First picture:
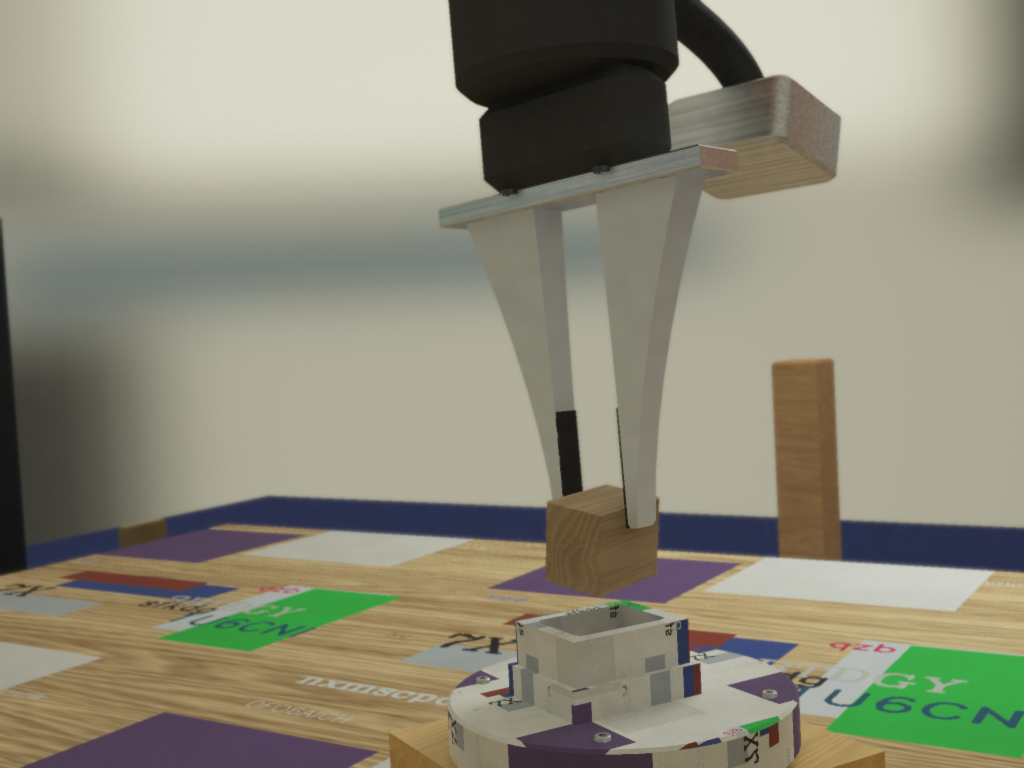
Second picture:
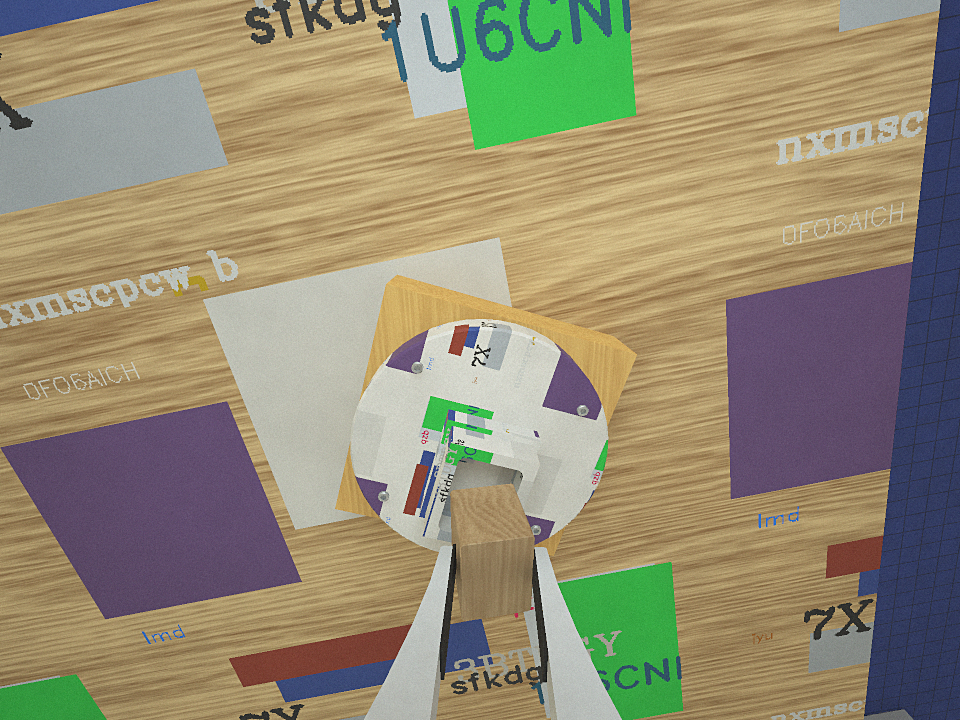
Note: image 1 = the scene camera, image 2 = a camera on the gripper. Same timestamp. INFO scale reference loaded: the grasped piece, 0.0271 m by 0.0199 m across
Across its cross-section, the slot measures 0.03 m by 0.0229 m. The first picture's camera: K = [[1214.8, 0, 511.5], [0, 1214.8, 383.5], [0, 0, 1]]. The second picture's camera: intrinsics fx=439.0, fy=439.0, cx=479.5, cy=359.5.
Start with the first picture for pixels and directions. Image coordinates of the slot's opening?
(600, 619)
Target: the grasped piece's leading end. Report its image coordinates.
(601, 577)
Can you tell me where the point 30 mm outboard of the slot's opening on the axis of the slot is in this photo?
(595, 514)
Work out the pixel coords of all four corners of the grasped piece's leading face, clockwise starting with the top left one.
(543, 580), (604, 558), (658, 574), (598, 598)
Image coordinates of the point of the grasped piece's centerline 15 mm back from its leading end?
(602, 526)
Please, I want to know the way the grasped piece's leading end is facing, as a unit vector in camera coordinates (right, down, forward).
[-0.01, 0.98, 0.18]
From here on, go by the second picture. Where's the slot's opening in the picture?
(480, 501)
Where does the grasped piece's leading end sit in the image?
(482, 521)
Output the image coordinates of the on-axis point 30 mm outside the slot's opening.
(484, 567)
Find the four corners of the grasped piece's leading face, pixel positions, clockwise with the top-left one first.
(449, 489), (513, 482), (511, 550), (452, 559)
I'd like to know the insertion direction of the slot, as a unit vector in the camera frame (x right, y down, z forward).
[-0.04, -0.31, 0.95]
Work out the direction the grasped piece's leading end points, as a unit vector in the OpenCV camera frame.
[-0.18, -0.35, 0.92]
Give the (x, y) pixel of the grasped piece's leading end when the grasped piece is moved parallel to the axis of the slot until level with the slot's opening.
(480, 498)
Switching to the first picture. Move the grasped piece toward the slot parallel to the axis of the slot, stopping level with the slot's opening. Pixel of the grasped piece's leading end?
(603, 619)
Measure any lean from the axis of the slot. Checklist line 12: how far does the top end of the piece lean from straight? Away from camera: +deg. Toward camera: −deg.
-7°
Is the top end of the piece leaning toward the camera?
Yes
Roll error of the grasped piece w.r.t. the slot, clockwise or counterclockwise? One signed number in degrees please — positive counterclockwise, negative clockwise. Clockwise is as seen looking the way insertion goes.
17
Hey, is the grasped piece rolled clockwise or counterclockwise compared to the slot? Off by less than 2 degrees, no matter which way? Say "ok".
counterclockwise
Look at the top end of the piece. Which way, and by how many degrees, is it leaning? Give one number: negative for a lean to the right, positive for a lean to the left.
-4°
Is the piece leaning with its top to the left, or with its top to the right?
Top to the right
